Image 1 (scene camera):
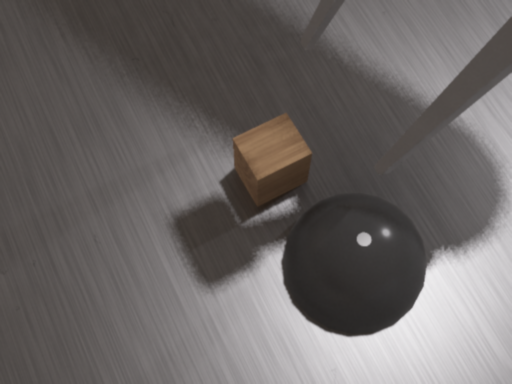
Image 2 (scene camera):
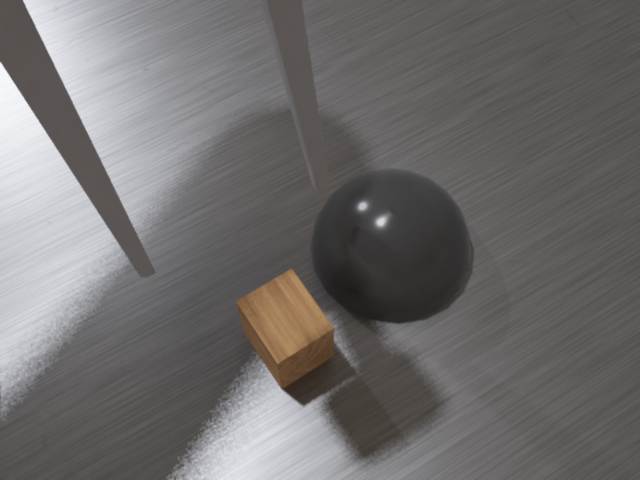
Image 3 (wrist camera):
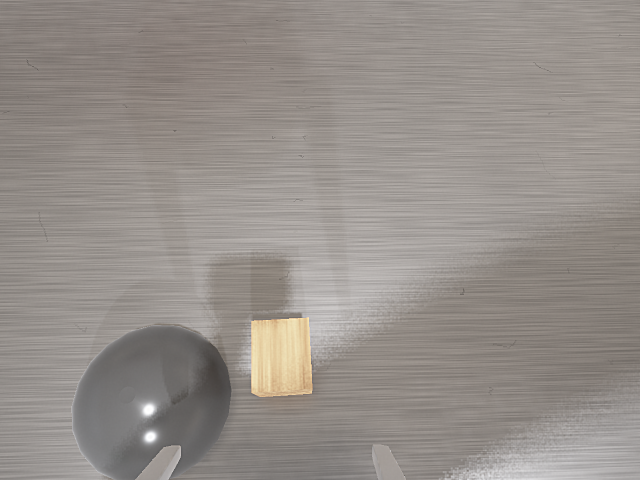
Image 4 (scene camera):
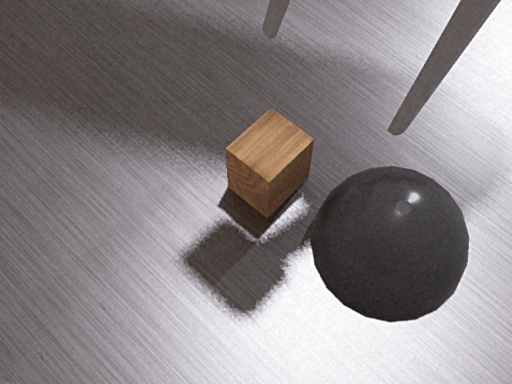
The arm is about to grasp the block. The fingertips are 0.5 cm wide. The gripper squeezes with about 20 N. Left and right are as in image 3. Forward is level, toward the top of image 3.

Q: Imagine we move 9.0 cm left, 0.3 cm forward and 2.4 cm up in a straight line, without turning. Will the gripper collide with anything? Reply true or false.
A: false
